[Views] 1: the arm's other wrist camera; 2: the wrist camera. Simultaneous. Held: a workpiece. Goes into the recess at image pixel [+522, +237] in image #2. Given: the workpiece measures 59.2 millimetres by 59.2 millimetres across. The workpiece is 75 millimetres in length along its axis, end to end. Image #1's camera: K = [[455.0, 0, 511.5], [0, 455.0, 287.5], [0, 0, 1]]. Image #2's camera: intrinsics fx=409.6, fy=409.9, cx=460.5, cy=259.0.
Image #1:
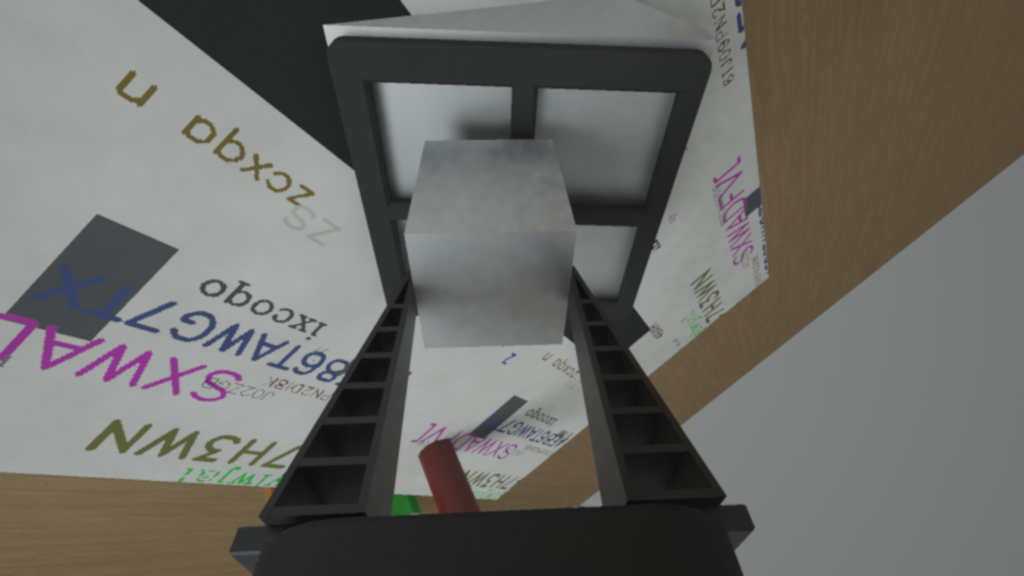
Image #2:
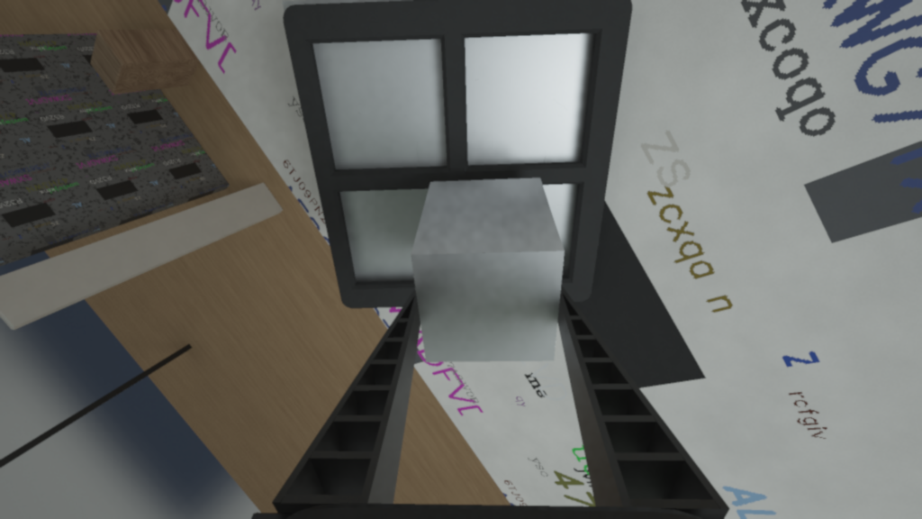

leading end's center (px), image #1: (490, 195)
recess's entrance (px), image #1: (444, 152)
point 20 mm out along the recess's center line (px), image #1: (440, 173)
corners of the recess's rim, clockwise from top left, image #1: (367, 83), (511, 89), (507, 207), (390, 204)
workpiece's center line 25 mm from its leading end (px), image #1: (491, 223)
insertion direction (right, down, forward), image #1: [0.00, -0.71, 0.70]
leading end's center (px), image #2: (486, 228)
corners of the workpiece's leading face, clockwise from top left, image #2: (430, 181), (540, 177), (535, 269), (439, 271)
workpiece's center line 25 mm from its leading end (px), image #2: (486, 250)
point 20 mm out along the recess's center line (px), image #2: (527, 252)
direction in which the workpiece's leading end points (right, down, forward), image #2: [0.04, -0.54, 0.84]
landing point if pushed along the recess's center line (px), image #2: (484, 217)
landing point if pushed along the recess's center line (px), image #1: (491, 178)
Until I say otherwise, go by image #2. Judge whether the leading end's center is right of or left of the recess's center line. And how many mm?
20 mm left
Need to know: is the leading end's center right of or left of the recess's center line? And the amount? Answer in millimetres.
20 mm left
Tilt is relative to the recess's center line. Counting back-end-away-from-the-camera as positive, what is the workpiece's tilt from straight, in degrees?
3 degrees
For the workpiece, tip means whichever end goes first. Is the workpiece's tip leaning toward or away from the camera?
It's leaning toward the camera.
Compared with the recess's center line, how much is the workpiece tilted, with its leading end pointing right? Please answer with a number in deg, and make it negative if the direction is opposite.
4
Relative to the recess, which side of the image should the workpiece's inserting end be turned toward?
Left
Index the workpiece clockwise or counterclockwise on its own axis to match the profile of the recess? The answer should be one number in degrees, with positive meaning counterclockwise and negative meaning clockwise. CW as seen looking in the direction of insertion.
-1
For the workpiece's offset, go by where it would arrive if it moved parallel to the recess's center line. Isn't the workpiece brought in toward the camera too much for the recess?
Yes
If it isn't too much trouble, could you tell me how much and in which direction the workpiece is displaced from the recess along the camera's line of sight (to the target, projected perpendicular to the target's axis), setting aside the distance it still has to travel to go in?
19 mm toward the camera
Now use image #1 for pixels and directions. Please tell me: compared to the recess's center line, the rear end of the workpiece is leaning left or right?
right
